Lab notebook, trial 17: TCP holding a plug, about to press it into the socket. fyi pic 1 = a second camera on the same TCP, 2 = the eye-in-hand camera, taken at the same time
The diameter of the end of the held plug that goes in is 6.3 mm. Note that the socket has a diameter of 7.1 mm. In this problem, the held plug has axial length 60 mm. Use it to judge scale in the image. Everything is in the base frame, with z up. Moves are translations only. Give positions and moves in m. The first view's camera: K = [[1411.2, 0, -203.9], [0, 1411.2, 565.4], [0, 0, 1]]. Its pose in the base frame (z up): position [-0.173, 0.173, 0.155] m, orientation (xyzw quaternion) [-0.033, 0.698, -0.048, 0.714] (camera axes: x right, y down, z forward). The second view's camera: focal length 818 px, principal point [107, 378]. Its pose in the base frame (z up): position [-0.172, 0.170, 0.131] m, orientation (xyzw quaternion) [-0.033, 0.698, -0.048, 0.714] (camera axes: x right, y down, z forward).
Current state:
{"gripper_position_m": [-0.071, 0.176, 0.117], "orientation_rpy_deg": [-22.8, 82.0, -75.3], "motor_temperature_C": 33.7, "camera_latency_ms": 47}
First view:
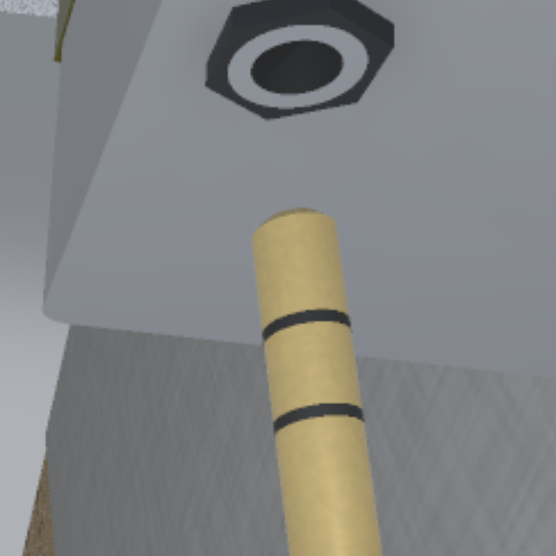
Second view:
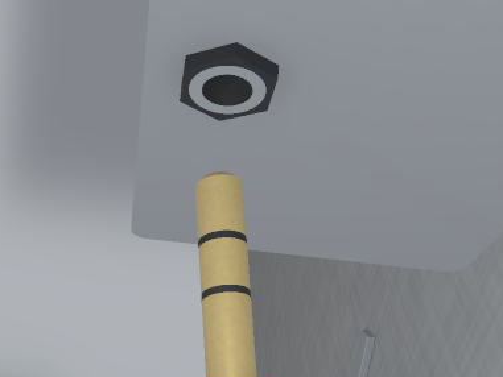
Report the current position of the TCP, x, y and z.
[-0.071, 0.176, 0.117]

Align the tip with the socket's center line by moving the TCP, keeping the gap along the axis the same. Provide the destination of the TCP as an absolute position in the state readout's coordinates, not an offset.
[-0.071, 0.176, 0.117]
